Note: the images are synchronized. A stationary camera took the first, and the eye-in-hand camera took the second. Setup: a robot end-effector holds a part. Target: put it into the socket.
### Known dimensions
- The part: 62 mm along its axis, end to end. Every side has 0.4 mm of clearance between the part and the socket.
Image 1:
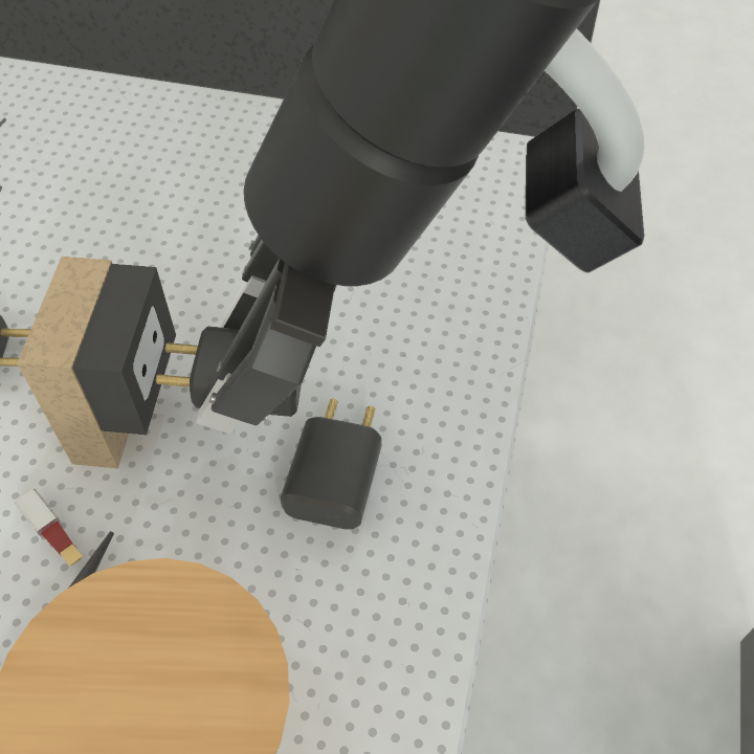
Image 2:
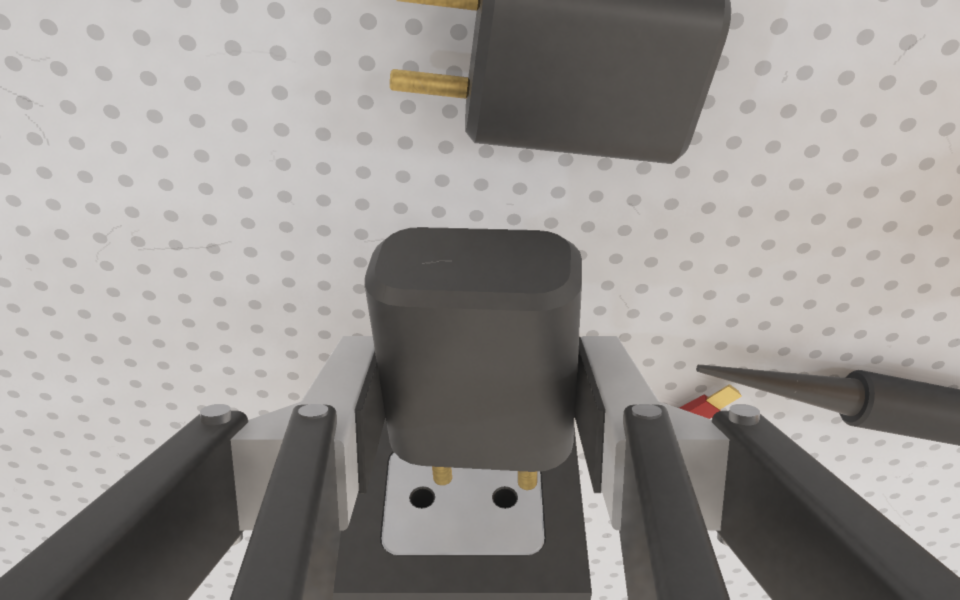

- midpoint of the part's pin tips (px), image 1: (161, 363)
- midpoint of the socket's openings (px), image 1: (149, 353)
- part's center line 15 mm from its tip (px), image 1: (194, 366)
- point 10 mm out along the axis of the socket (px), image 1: (171, 355)
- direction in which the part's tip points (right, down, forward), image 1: [-1.00, -0.09, 0.00]
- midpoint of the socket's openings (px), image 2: (463, 497)
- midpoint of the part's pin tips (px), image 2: (484, 481)
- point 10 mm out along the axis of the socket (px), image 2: (463, 471)
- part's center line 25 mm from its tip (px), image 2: (481, 404)
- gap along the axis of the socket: 6.6 mm
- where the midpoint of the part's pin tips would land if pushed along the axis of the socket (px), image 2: (484, 498)
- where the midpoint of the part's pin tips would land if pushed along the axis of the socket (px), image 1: (146, 361)
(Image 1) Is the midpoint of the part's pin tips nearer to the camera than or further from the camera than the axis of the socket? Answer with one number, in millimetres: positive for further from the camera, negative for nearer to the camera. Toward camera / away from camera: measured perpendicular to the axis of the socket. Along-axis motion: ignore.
-3.0
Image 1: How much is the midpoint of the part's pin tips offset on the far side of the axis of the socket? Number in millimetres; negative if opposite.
-3.0
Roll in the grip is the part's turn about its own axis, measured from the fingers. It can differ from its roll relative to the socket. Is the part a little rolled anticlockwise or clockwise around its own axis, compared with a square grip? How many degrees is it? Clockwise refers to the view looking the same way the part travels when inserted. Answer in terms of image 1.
5° clockwise
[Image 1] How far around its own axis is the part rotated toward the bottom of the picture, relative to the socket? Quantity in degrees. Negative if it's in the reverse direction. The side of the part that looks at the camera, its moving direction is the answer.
-5
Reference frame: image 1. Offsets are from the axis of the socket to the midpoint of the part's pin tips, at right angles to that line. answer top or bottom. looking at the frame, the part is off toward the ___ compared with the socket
bottom
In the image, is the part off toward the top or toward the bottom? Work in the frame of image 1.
Bottom
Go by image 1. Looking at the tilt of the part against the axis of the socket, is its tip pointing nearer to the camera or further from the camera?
nearer
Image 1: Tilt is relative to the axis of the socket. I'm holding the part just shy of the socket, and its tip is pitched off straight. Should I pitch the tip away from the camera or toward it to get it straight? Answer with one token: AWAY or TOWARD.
AWAY
